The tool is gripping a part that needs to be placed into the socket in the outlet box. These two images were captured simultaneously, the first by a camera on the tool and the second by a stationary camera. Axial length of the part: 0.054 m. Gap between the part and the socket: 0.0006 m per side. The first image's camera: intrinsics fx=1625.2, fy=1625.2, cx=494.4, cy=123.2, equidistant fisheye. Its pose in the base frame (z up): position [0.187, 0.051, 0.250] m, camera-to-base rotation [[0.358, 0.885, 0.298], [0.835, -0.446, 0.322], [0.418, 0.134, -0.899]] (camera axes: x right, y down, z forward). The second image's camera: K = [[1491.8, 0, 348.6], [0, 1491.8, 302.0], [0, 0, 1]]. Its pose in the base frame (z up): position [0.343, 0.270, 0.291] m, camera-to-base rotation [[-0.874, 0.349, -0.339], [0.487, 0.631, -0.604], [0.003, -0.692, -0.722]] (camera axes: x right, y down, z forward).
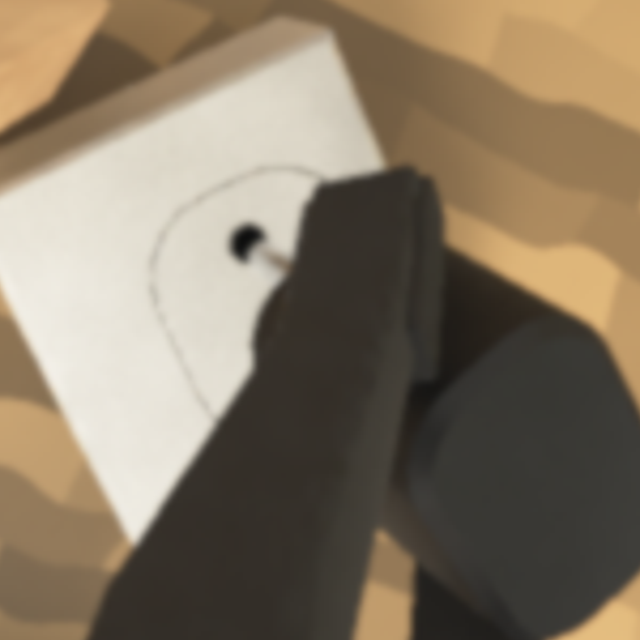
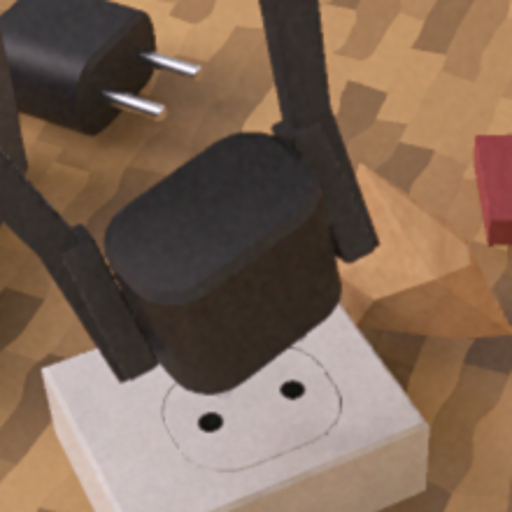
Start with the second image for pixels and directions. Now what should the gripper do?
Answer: Tilt the part's back end 7.8° right and 11.1° to the far side, pivoting on its tip. Roll it 11.0° clockwise, as seen from its back end. Shift the part 2.5 mm left and 0.8 mm to the near side. Then push it straight in.
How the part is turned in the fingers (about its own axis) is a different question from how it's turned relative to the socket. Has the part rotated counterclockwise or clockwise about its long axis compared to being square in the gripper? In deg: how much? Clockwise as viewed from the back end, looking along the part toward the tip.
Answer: counterclockwise, 10.7°
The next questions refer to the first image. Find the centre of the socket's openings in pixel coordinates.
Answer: [275, 305]
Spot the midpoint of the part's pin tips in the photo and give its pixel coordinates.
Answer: [298, 310]
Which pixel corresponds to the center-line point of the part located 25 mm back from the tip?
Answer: [405, 386]
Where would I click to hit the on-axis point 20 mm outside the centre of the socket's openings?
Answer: [324, 344]
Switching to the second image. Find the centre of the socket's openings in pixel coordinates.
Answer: [252, 405]
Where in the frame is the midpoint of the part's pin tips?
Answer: [261, 363]
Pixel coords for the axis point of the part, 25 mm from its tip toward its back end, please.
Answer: [239, 298]
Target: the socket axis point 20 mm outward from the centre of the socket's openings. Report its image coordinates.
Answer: [247, 341]
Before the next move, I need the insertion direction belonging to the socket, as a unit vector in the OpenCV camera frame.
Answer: [0.00, 0.69, 0.72]
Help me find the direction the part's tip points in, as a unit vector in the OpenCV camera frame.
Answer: [0.12, 0.53, 0.84]
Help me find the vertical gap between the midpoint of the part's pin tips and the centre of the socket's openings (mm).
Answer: 12.4 mm
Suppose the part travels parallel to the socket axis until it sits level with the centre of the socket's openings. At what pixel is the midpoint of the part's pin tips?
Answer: [263, 402]
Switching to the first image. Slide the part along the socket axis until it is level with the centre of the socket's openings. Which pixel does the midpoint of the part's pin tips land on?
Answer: [269, 288]
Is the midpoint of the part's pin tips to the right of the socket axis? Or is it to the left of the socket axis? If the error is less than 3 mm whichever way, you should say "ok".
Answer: ok
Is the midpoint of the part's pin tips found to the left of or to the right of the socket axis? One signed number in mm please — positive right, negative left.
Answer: -0.8
